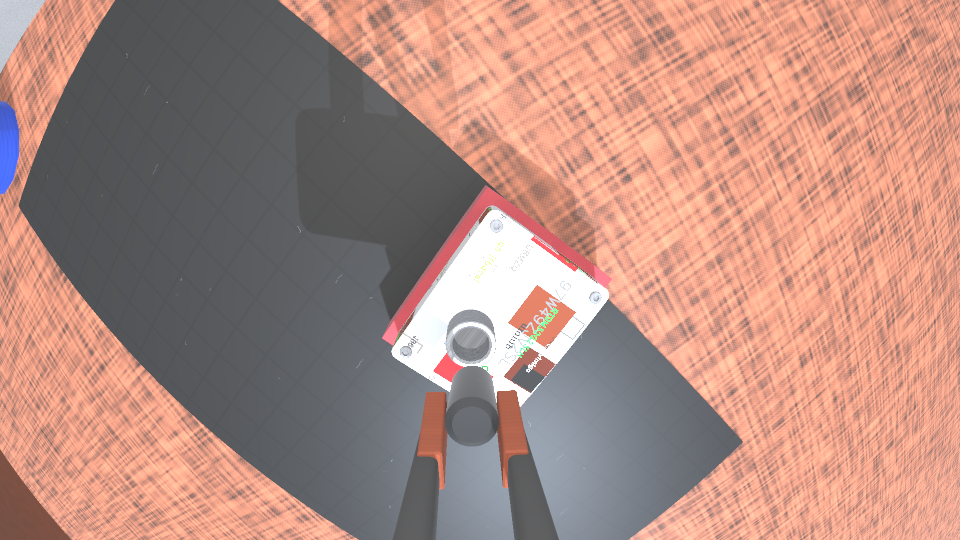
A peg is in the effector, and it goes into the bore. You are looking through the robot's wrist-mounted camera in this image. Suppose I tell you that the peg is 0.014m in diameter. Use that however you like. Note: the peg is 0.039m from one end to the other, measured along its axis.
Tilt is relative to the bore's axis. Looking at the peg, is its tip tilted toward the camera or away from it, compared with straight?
away
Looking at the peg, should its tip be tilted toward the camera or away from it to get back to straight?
toward
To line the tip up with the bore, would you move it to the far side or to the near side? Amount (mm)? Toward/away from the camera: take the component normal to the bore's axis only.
5 mm to the near side
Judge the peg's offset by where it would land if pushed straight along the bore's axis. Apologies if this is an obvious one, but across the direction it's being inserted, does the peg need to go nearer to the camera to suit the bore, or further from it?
nearer
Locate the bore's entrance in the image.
(471, 345)
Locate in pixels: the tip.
(472, 384)
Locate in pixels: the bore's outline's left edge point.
(452, 345)
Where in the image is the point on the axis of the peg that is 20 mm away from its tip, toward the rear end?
(472, 402)
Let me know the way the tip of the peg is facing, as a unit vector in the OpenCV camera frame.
[-0.01, -0.02, 1.00]
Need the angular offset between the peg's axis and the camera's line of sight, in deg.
16
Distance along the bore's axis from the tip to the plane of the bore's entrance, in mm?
22 mm
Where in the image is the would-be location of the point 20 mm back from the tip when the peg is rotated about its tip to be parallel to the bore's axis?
(473, 415)
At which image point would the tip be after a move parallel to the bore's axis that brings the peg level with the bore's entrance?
(471, 356)
